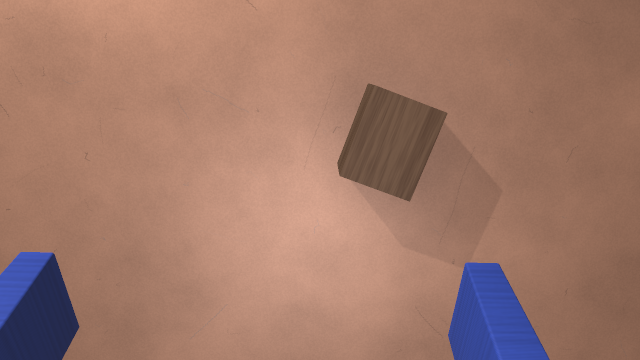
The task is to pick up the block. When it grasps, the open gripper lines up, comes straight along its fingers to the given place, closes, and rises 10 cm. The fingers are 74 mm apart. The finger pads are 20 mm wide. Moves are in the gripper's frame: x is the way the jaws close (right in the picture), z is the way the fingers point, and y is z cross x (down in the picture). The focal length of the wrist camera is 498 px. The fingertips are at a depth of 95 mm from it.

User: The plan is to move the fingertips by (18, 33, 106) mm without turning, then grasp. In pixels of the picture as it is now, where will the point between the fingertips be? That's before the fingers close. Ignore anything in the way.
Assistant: (338, 165)

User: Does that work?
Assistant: Yes

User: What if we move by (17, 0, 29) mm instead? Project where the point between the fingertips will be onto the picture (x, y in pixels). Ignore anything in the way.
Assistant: (347, 210)

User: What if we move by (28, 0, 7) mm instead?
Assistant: (402, 275)

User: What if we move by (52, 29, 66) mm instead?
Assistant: (443, 218)
